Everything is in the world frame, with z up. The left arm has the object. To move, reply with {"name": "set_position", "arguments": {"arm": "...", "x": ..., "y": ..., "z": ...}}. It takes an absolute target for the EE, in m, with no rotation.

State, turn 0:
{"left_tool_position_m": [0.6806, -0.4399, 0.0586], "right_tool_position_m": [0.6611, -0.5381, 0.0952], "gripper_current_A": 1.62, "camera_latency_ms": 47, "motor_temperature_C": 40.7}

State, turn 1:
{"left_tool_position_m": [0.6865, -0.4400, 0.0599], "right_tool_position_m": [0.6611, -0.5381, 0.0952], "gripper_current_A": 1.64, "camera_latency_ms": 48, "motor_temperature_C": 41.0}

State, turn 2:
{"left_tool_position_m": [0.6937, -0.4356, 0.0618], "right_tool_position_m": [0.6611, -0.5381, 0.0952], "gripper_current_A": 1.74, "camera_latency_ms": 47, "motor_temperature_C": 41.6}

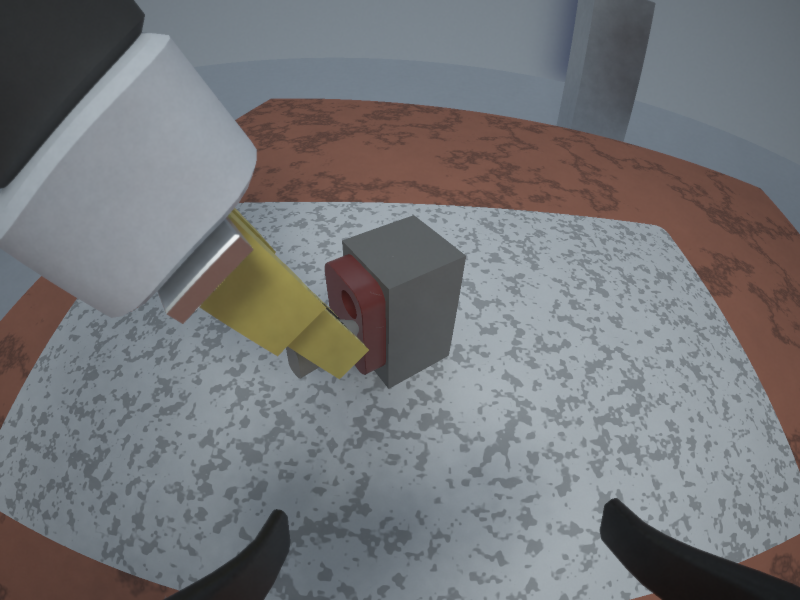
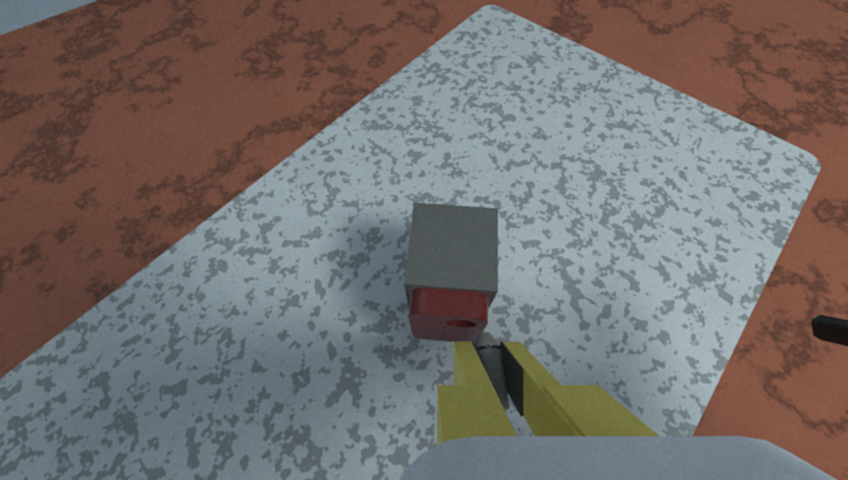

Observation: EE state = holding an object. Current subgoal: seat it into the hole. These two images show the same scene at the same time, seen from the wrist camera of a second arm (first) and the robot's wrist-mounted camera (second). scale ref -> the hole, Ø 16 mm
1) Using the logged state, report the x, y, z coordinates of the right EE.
[0.6611, -0.5381, 0.0952]
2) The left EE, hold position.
{"name": "set_position", "arguments": {"arm": "left", "x": 0.6937, "y": -0.4356, "z": 0.0618}}
